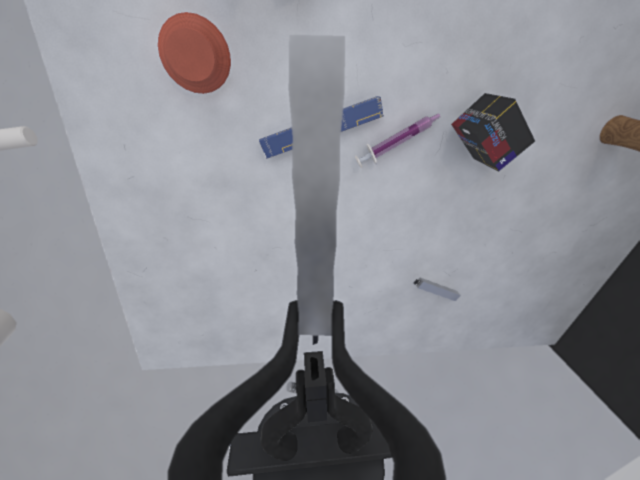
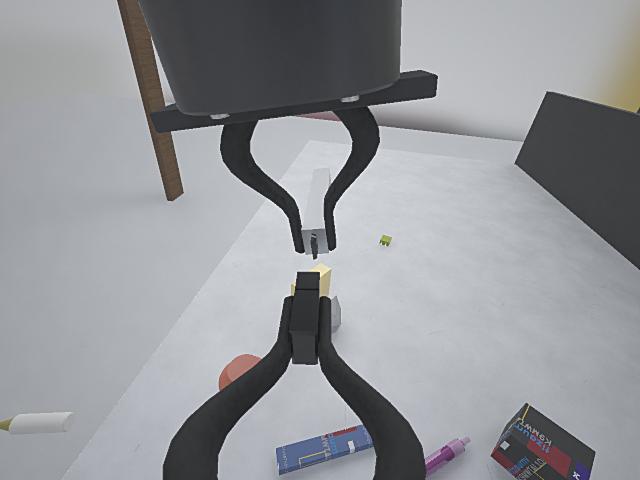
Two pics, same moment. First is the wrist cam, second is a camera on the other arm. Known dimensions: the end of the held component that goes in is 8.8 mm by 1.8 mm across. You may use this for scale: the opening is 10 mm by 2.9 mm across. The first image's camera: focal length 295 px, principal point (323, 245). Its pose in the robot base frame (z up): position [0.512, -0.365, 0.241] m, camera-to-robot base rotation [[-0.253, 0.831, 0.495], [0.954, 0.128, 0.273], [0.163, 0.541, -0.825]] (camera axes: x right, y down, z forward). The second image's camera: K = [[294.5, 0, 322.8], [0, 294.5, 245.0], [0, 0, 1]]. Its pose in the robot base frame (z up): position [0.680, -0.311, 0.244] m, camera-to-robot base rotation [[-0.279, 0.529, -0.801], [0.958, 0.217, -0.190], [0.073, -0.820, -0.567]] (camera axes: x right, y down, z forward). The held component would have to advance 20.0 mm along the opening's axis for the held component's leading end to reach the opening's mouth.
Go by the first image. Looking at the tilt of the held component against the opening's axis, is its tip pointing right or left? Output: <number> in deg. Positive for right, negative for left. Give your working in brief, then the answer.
Tip at (315, 334)
50 mm back along its center line: (317, 196)
If it were straight, that would be at (311, 197)
The difference has a component of 6.0 px right
At about 4.1 px/mm, that's 6.0 / 4.1 = 1.5 mm
Its rear end leans asin(1.5 / 50) = 2° that way, so its tip points left
Answer: -2
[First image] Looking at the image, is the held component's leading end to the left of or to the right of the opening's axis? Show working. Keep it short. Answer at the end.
Tip at (315, 334), opening at (314, 368)
Gap along the axis ≈ 20.0 mm
Pushed straight in, it lands at (317, 370)
Its miss has a component of 2.5 px right
Scale that way ≈ 2.67 px/mm
Offset = 2.5 / 2.67 = 0.9 mm
Answer: right
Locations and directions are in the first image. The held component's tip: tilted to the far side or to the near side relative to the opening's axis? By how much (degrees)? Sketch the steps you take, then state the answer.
Tip at (315, 334)
50 mm back along its center line: (317, 196)
If it were straight, that would be at (311, 197)
The difference has a component of 1.1 px to the far side
At about 1.7 px/mm, that's 1.1 / 1.7 = 0.6 mm
Its rear end leans asin(0.6 / 50) = 1° that way, so its tip points to the near side
Answer: 1 degree to the near side
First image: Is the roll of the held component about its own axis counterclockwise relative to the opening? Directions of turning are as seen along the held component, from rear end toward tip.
no
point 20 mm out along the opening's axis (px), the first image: (313, 332)
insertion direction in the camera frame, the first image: [0.01, 0.83, 0.55]
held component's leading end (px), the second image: (314, 251)
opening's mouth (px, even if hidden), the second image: (309, 287)
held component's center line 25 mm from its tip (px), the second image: (317, 221)
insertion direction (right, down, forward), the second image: [-0.01, 0.57, -0.82]
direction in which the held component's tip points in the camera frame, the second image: [-0.04, 0.56, -0.83]
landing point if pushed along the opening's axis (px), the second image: (311, 285)
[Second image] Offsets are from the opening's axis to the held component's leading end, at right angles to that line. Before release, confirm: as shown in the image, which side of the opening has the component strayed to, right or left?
Right
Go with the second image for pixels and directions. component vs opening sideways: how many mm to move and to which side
0.8 mm, left
